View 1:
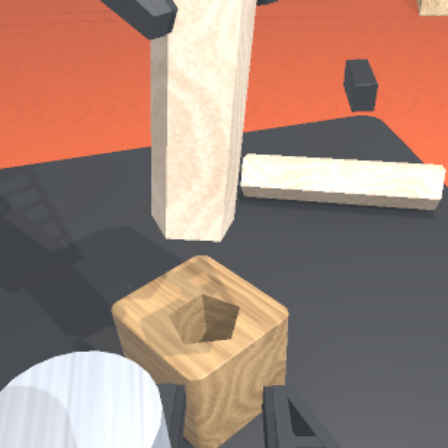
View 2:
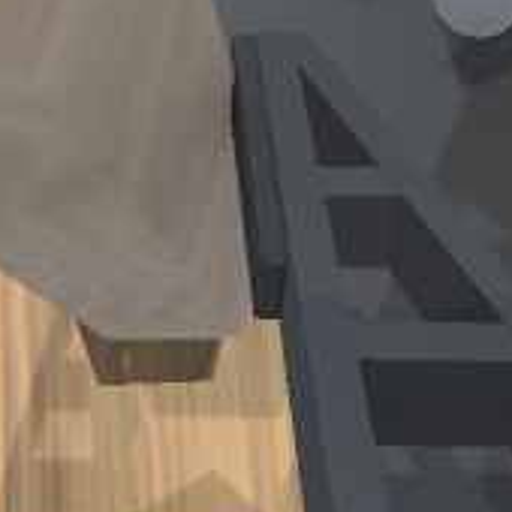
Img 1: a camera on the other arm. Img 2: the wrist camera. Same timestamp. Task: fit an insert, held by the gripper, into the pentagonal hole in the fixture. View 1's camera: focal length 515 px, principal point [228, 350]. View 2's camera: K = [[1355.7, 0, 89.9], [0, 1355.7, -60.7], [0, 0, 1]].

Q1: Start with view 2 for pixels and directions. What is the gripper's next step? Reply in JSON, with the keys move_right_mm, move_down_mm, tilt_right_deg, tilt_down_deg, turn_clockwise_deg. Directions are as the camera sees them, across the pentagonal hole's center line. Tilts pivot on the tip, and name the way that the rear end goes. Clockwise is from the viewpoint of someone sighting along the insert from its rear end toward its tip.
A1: {"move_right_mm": -0.7, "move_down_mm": 0.7, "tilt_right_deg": 11, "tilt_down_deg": -1, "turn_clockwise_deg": -3}
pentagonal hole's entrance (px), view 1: [205, 319]
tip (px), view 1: [193, 222]
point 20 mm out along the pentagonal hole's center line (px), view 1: [200, 277]
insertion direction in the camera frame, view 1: [0.05, 0.67, 0.74]
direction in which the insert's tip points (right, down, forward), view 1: [-0.09, 0.76, 0.64]
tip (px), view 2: [172, 245]
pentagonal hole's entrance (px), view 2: [151, 302]
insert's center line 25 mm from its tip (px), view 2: [140, 203]
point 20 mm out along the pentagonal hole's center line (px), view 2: [157, 280]
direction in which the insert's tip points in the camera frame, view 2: [0.19, 0.38, 0.91]
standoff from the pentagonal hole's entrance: 42.3 mm
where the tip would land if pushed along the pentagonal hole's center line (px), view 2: [155, 298]
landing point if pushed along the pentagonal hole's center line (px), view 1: [204, 321]
